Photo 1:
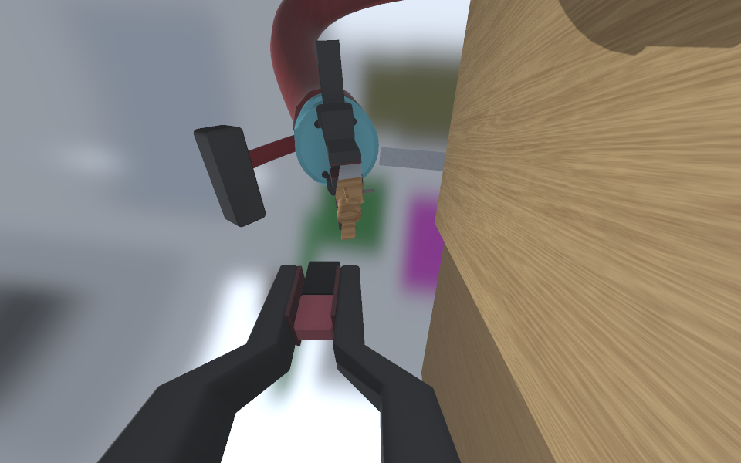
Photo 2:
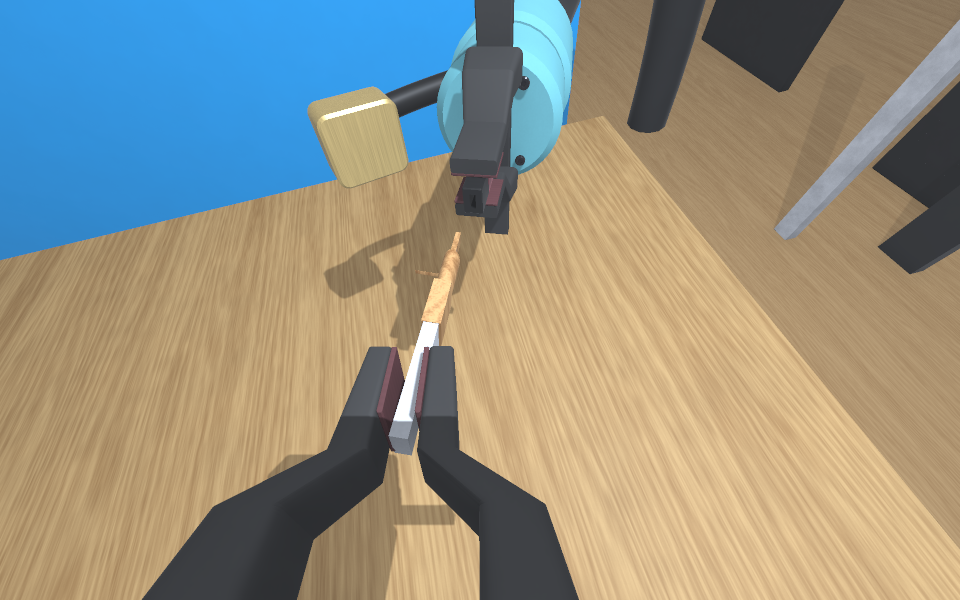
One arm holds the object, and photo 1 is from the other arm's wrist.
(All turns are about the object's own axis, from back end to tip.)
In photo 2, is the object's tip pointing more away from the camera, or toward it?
away

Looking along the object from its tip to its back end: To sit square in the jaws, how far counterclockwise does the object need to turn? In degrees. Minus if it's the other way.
-5
